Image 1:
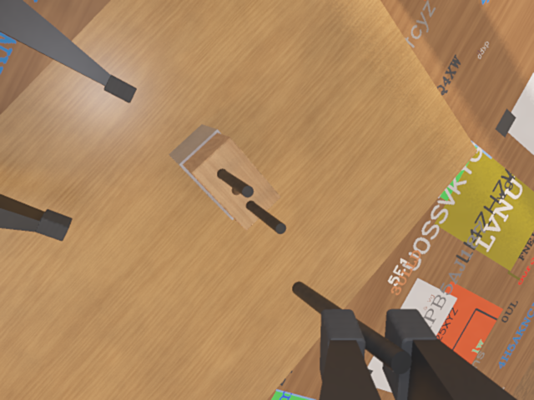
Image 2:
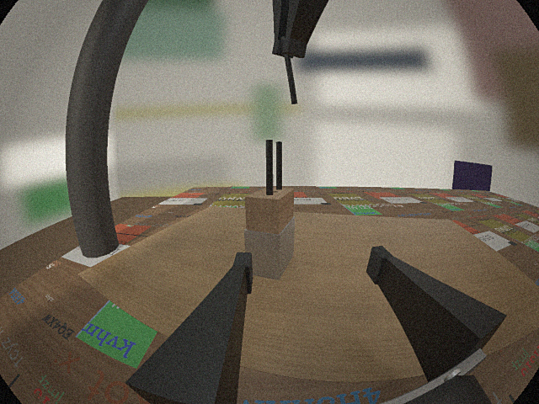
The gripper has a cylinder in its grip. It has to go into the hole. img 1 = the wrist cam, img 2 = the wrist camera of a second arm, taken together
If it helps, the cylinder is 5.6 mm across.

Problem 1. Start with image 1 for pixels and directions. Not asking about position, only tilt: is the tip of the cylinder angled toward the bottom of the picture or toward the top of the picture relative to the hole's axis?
Down

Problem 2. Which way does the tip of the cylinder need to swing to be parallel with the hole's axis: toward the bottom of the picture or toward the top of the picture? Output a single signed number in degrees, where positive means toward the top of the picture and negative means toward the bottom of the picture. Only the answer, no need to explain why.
11.5

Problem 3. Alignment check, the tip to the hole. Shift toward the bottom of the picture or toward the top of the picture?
Up

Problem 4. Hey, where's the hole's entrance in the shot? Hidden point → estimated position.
(236, 190)

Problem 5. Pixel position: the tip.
(298, 288)

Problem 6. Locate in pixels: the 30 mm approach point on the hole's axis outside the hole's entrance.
(254, 203)

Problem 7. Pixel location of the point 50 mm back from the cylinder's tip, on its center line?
(362, 334)

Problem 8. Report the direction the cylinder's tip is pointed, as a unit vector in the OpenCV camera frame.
[-0.28, -0.05, 0.96]

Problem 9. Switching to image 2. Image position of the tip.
(294, 104)

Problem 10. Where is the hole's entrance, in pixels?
(274, 191)

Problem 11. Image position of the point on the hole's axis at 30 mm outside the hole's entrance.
(274, 157)

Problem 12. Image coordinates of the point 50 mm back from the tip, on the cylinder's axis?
(286, 54)

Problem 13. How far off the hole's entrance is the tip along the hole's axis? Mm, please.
80.1 mm

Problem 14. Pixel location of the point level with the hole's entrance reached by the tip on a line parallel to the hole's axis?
(294, 189)

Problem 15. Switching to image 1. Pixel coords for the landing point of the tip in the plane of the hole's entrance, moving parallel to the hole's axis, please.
(238, 227)

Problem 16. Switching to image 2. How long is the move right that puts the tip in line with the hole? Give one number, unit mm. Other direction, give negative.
-18.2

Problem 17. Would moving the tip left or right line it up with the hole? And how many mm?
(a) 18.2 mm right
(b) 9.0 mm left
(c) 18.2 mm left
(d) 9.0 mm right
c
